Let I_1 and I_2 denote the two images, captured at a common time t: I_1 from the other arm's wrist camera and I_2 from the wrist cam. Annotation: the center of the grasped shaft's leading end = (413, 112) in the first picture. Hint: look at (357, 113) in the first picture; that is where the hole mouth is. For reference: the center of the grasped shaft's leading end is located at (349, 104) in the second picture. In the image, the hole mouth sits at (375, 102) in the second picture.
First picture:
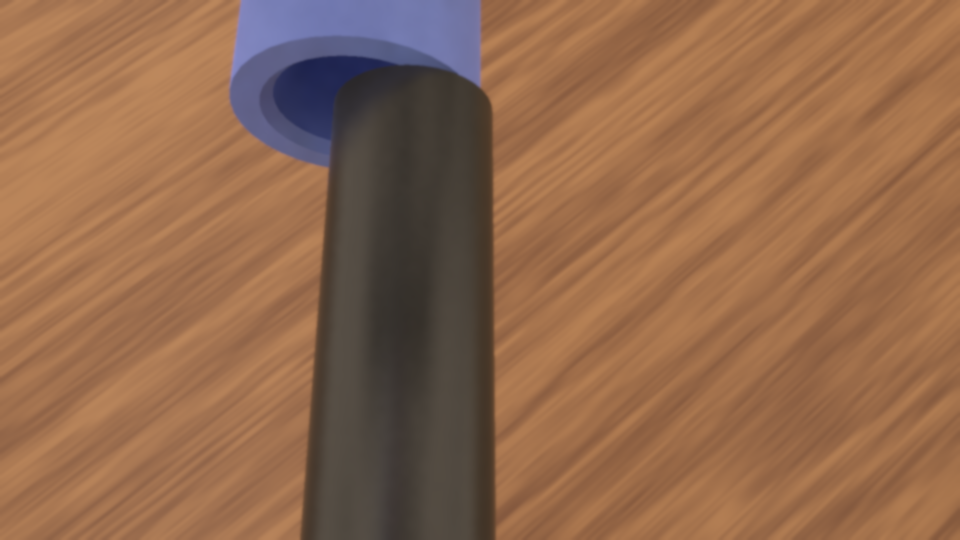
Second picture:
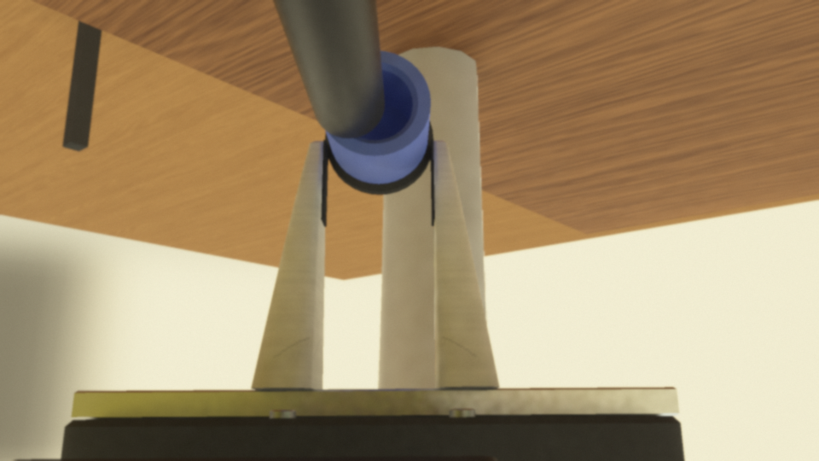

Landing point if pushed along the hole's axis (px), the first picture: (413, 110)
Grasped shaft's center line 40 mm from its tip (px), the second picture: (327, 8)
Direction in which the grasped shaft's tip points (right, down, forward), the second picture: [0.00, 0.19, 0.98]
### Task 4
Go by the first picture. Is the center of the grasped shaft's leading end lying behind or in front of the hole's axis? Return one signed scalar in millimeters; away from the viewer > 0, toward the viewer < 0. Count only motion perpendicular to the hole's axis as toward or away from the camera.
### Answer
-1.3
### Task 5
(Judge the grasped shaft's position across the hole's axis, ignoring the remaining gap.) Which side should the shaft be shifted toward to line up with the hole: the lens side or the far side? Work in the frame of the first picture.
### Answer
the far side
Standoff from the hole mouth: 0.2 mm
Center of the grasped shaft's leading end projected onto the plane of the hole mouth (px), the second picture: (349, 104)
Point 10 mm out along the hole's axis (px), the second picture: (372, 83)
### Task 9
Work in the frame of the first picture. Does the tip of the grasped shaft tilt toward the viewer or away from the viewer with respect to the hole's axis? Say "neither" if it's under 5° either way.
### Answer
neither
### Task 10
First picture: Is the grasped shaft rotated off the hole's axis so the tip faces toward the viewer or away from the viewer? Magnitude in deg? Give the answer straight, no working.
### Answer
0°
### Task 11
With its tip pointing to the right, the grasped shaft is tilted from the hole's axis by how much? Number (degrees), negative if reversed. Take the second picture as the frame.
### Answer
0
